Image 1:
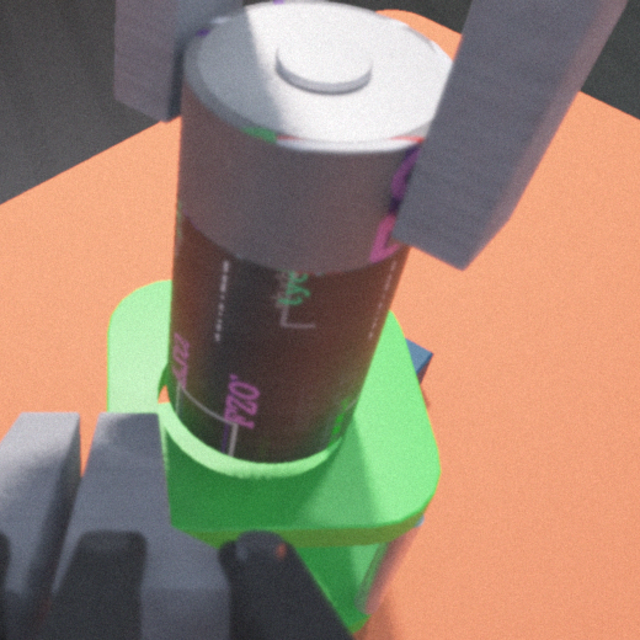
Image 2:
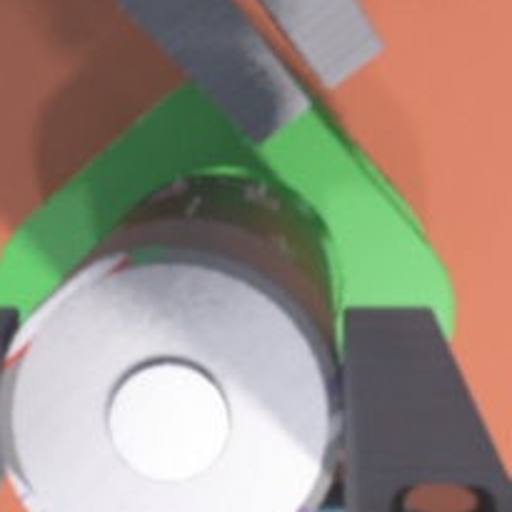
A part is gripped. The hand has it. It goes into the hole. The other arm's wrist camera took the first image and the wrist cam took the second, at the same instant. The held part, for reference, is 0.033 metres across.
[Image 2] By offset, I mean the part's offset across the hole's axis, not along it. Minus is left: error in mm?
-1.1 mm
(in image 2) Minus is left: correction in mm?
1.1 mm
